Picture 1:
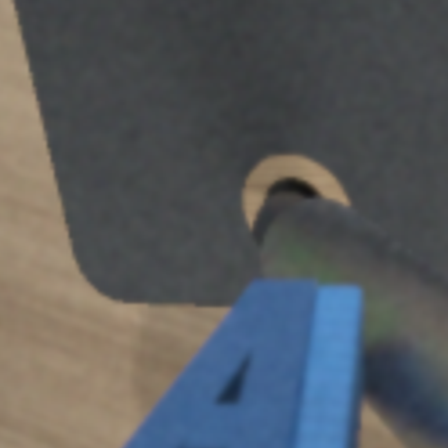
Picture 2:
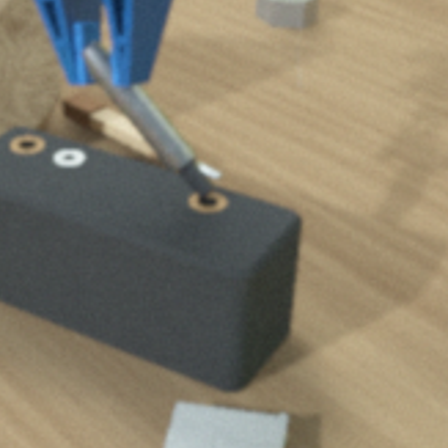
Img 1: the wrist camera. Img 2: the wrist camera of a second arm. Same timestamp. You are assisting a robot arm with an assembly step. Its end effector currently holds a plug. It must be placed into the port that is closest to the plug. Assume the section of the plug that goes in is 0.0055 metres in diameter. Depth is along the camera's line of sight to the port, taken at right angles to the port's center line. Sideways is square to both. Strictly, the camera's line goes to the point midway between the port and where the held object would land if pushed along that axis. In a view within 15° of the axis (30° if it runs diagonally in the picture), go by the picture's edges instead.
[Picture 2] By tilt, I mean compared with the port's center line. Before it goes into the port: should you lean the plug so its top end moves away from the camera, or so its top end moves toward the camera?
toward
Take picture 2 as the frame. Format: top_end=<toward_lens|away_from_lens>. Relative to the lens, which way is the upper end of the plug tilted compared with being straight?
top_end=away_from_lens
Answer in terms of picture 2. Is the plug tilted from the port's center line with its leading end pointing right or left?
Right
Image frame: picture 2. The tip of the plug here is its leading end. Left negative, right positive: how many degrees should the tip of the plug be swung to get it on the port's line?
-39.9°
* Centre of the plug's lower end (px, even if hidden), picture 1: (283, 223)
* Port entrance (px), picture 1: (296, 209)
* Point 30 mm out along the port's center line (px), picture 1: (104, 419)
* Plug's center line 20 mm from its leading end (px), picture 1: (349, 284)
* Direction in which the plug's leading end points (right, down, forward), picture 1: [-0.31, 0.00, 0.95]
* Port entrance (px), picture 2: (208, 201)
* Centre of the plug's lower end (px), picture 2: (208, 193)
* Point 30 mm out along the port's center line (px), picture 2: (212, 101)
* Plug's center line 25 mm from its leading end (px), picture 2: (149, 121)
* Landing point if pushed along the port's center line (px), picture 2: (207, 201)
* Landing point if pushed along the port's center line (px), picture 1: (296, 209)
